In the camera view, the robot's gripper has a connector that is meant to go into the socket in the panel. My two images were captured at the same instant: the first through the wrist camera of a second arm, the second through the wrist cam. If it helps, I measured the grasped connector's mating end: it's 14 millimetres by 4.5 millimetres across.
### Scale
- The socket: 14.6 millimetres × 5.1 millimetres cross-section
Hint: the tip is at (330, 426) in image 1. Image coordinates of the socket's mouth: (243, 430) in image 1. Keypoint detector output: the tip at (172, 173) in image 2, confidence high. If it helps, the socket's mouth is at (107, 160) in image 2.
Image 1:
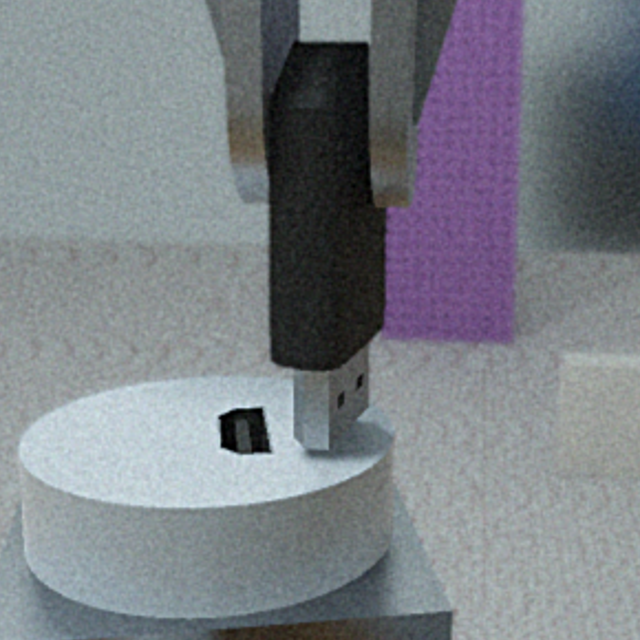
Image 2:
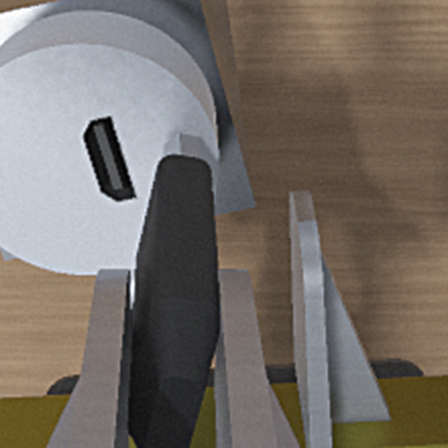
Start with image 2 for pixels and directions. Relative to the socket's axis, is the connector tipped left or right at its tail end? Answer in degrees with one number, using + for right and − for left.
0.3
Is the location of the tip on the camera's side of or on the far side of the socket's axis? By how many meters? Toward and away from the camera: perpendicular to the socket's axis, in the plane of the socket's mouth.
0.0005 m to the far side
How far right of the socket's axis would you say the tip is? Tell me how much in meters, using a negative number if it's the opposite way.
0.0097
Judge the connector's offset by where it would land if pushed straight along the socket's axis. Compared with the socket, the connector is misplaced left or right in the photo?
Right
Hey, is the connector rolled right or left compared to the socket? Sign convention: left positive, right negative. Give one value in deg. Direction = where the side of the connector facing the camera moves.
-26.0
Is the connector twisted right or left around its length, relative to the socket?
Right
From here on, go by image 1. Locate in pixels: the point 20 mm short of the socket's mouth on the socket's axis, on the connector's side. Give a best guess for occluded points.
(240, 249)
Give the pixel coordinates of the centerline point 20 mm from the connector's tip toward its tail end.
(330, 242)
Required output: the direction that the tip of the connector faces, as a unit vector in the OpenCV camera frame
[-0.01, 0.98, 0.20]
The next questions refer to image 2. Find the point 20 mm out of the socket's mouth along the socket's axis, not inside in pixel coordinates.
(94, 257)
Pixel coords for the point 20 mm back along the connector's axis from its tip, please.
(172, 273)
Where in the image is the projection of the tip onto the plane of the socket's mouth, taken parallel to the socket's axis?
(172, 168)
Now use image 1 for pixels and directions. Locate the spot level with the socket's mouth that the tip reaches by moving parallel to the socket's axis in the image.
(330, 437)
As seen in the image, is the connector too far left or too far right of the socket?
Too far right
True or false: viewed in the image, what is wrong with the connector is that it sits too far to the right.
True
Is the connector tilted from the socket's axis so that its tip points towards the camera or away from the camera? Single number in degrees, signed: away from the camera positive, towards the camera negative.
0.2
